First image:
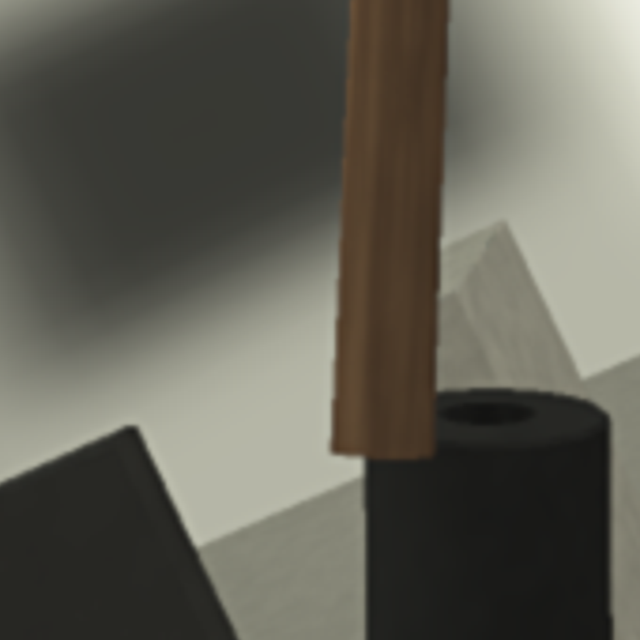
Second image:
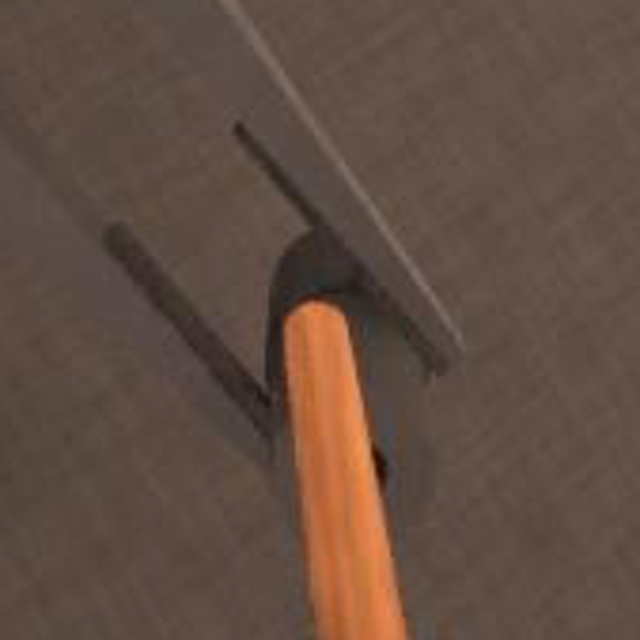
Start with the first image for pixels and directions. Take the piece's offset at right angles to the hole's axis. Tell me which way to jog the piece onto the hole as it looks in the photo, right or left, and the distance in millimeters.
Right, 7.5 millimeters

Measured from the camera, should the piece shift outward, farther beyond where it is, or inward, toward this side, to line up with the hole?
Outward

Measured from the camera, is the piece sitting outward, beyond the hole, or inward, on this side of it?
Inward

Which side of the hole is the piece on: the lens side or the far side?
the lens side

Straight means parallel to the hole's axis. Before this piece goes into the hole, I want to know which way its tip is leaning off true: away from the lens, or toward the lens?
Toward the lens

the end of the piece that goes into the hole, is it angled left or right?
left

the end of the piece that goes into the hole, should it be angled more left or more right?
right
